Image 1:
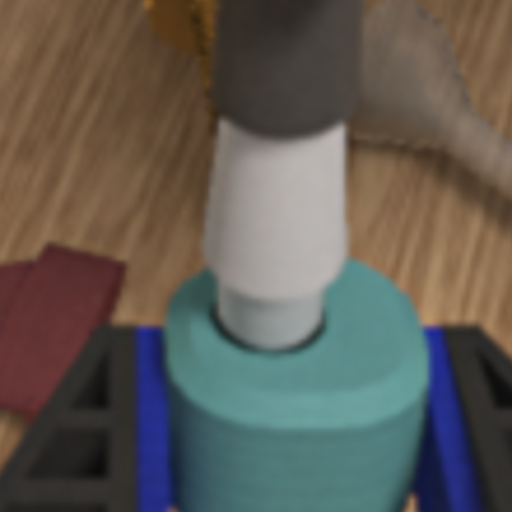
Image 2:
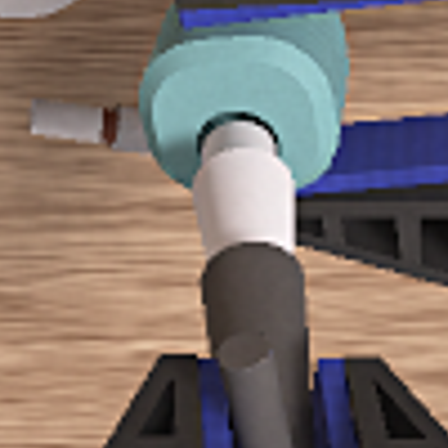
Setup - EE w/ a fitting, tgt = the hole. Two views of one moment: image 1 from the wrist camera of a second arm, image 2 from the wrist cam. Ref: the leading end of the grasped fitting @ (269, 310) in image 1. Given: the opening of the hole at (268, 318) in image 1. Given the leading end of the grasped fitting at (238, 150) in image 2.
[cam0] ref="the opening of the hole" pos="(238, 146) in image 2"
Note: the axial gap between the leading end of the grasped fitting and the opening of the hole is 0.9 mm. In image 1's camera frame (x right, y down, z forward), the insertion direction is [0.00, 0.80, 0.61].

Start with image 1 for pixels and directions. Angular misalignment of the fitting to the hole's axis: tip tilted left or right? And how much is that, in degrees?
0°

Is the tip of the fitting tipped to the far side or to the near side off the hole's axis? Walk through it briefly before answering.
If it were straight, the fitting would be seen about 52° from end-on
It's seen about 40° from end-on
Its rear end leans 52 - 40 = 12° to the near side, so its tip points to the far side
=> far side

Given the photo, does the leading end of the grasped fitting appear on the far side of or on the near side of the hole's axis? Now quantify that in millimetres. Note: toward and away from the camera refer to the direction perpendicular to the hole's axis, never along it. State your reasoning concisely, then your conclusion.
Image 1: tip at (269, 310), hole at (268, 318)
Image 2: tip at (238, 150), hole at (238, 146)
Let g be the gap along the axis, d the offset away from image 1's camera, and s the offset to the right in image 1
s ≈ 0.1 mm
In image 1 it looks 0.6 mm out along the axis: 0.78 g + 0.62 d = 0.6
In image 2 it looks 0.1 mm across the axis (right is positive): -0.97 d - 0.26 s = 0.1
Solving: g = 0.9 mm, d = -0.1 mm
=> 0.1 mm to the near side
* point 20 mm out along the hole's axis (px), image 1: (283, 102)
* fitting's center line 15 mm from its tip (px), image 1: (278, 177)
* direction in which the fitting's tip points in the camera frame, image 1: [0.03, 0.66, 0.75]
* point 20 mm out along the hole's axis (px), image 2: (210, 256)
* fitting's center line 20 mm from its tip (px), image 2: (250, 261)
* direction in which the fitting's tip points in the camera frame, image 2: [0.00, -0.64, 0.77]
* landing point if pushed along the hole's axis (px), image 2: (239, 146)
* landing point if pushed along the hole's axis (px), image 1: (269, 319)
